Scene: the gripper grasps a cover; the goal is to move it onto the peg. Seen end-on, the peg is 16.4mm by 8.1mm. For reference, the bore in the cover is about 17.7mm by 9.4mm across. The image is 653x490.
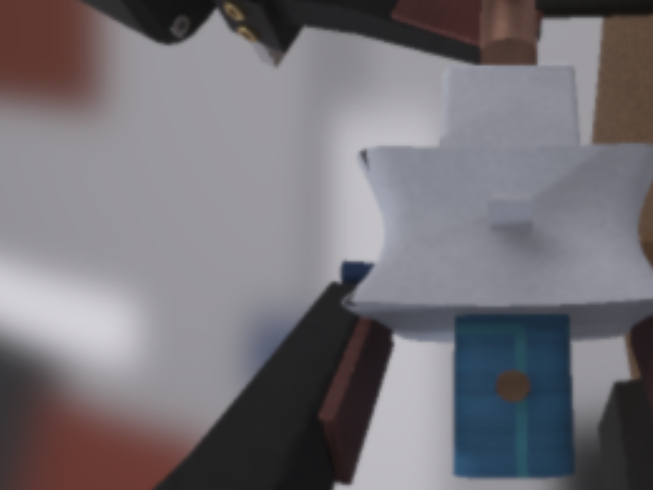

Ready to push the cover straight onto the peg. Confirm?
Yes. It's lined up and straight, so push it straight on.
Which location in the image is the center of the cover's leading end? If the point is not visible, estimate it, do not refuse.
(509,110)
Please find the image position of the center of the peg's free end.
(509,69)
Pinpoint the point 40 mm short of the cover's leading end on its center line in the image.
(513,404)
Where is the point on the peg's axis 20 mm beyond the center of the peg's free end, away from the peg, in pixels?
(510,198)
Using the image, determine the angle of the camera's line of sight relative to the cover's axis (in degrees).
62°
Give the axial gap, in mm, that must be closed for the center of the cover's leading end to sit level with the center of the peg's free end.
6.8 mm
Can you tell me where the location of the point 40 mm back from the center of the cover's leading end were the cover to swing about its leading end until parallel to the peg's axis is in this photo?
(513,404)
